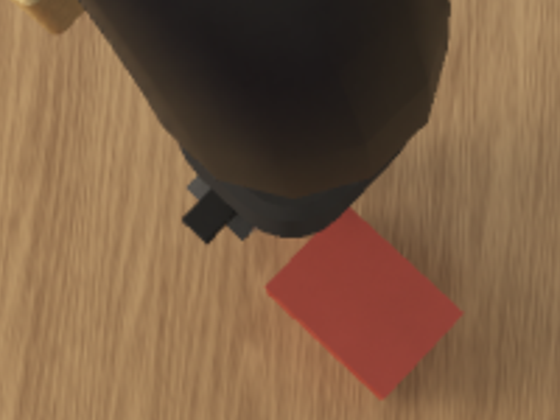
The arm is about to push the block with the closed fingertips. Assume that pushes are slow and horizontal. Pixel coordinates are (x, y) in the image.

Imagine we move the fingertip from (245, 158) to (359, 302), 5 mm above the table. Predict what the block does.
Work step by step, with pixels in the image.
In the image, it goes mostly down.
The center of mass is at (363, 303).
The push's line passes through the center of mass.
Pushing down, through the center of mass, slides it with almost no turn.
Answer: It slides along with almost no turn.
